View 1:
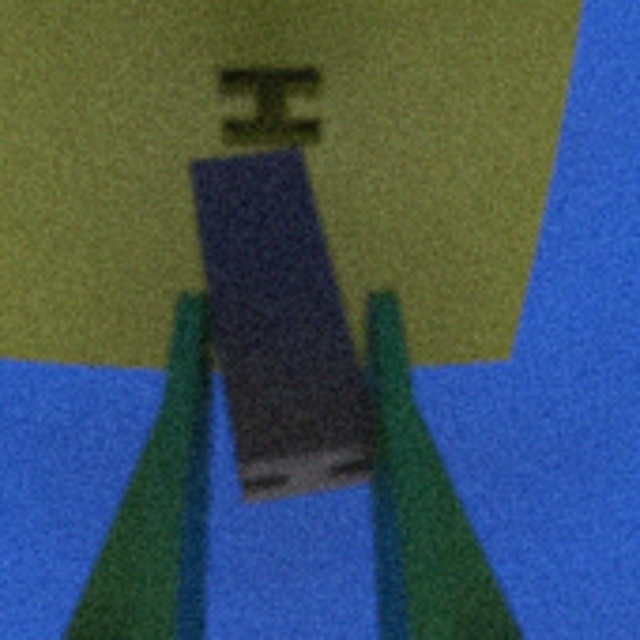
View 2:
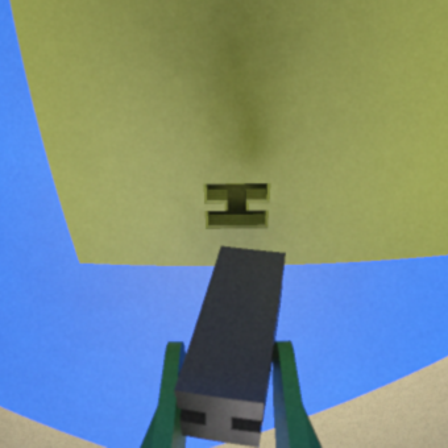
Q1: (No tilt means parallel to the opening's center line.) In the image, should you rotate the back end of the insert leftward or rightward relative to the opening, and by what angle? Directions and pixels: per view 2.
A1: Rightward, 10°
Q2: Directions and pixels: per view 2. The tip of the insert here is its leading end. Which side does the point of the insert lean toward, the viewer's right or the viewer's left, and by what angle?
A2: The viewer's right, 10°
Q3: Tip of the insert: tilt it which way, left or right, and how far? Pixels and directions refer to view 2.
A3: 10° to the left
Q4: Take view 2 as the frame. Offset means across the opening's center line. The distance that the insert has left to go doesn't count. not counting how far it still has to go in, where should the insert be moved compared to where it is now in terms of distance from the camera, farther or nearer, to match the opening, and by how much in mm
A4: nearer, 2 mm
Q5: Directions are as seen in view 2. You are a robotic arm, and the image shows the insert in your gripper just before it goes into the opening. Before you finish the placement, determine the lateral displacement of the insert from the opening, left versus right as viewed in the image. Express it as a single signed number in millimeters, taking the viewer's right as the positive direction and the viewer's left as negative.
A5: +2 mm
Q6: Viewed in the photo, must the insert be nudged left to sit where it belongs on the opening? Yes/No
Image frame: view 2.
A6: Yes
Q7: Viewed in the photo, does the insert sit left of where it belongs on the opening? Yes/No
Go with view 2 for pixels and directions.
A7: No
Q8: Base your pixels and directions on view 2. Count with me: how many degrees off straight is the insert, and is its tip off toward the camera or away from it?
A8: 13 degrees, away from the camera.
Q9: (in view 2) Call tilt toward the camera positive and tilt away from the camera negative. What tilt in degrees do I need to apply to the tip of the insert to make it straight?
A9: +13°
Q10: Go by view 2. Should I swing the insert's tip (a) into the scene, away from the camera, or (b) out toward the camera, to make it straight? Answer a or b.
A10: b
